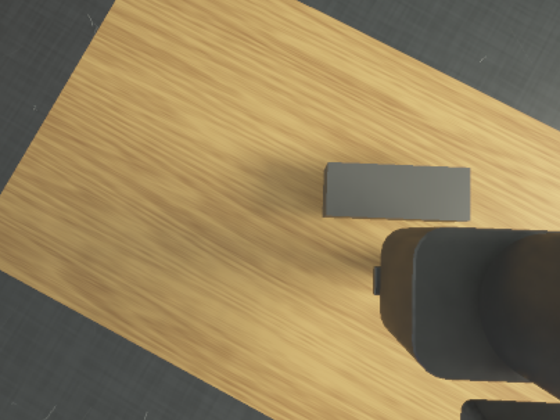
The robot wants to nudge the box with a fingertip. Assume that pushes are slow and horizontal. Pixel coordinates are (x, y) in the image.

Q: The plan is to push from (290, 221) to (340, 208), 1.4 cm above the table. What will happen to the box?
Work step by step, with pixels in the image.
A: In the image, it goes mostly right.
The center of mass is at (392, 194).
The push's line passes through the center of mass.
Pushing right, through the center of mass, slides it with almost no turn.
Answer: It slides along with almost no turn.
